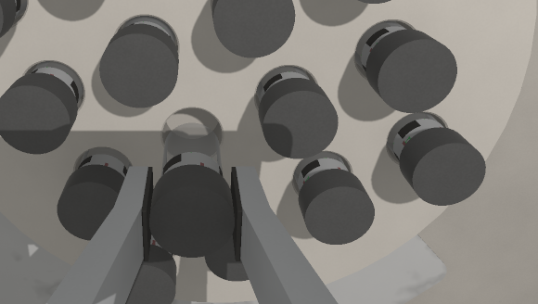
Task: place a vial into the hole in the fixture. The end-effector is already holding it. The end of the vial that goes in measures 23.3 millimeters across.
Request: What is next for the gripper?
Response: It's lined up and straight, so push it straight in.
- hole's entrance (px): [192, 136]
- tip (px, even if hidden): [191, 146]
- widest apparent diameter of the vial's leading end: 49 px
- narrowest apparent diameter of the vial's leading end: 44 px
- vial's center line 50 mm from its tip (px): [192, 215]
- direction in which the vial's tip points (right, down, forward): [0.00, -0.40, 0.92]
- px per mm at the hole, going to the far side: 2.0
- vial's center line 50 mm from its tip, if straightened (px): [191, 214]
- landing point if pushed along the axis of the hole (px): [191, 136]
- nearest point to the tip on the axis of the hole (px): [192, 146]
